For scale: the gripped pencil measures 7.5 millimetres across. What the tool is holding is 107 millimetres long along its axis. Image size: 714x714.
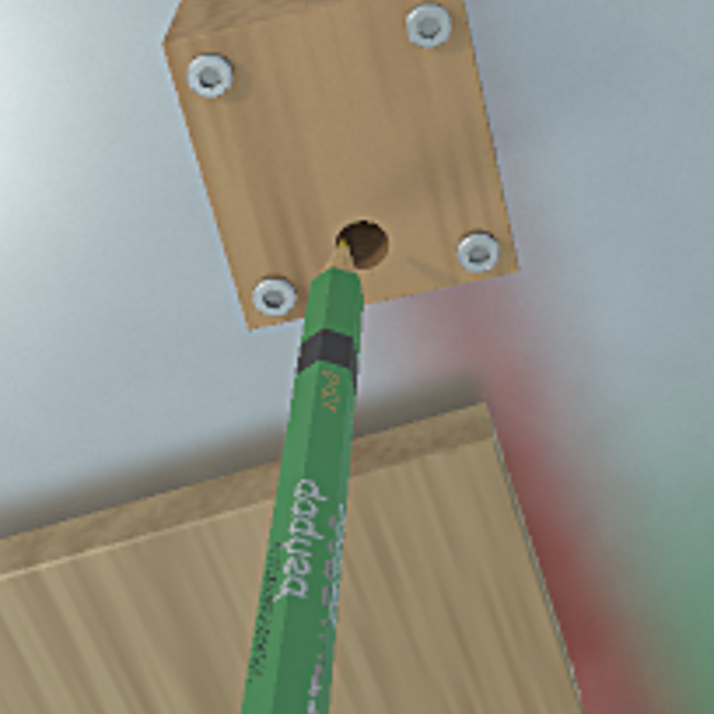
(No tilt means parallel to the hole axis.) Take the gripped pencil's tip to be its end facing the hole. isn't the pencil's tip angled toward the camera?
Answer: yes

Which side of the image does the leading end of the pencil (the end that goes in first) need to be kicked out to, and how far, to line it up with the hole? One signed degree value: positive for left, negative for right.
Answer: 4.7°

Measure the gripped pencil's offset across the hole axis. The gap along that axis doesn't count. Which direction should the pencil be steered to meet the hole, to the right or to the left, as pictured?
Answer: It should be steered to the right.

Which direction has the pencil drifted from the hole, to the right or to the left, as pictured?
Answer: It has drifted to the left.

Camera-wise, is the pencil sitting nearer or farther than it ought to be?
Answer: nearer

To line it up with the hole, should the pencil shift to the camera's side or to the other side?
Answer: the other side
